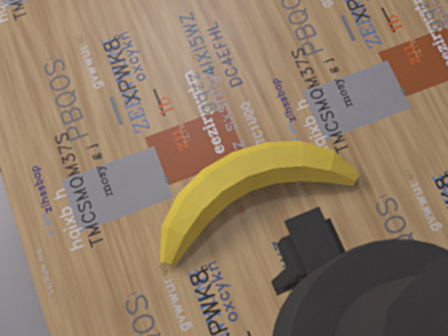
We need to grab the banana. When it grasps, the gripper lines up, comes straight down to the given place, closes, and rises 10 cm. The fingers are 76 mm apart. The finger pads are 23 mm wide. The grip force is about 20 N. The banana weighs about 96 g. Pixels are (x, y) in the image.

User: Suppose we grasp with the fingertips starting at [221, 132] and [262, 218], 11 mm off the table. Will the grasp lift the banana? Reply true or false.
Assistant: true
